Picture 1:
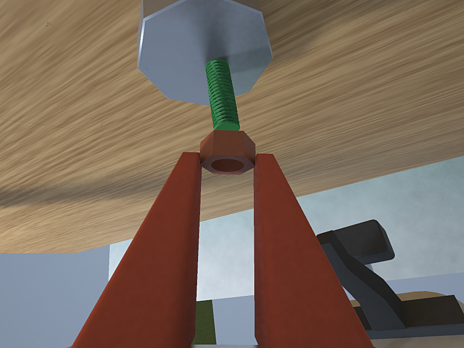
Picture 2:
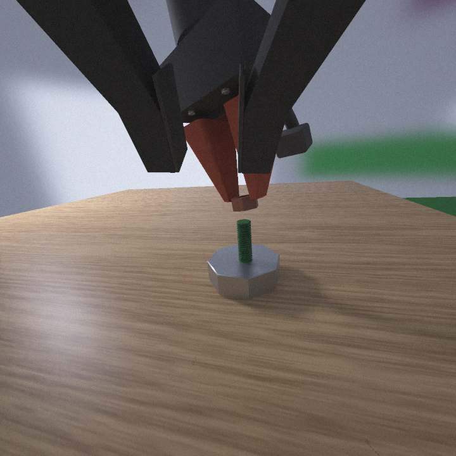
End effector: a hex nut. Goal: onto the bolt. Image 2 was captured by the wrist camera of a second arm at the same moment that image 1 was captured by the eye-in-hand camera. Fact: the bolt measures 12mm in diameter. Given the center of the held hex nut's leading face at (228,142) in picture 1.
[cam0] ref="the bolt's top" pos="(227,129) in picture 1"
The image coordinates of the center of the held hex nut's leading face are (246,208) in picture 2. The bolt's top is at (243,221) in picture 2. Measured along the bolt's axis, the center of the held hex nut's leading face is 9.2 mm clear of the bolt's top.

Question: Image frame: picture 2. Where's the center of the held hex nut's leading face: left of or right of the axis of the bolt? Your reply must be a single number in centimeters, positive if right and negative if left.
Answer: 0.26
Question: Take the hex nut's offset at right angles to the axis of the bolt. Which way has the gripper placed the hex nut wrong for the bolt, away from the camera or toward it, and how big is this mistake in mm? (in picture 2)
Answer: Away from the camera, 4.7 mm.
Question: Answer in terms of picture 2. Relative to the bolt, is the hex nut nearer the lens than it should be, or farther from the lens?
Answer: Farther
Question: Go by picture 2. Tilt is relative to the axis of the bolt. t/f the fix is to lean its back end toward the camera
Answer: true
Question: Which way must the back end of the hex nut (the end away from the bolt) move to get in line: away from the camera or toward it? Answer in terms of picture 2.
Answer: Toward it
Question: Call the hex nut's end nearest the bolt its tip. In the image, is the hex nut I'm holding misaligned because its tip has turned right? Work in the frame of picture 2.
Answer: Yes
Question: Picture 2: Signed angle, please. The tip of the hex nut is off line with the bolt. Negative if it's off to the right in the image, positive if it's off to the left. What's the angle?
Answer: -7°
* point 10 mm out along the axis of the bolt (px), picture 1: (230,150)
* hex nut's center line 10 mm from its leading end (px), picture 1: (227,165)
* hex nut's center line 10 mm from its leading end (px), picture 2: (243,196)
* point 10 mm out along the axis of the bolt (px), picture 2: (242,209)
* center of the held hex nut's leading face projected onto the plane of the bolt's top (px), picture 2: (246,219)
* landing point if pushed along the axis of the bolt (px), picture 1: (225,123)
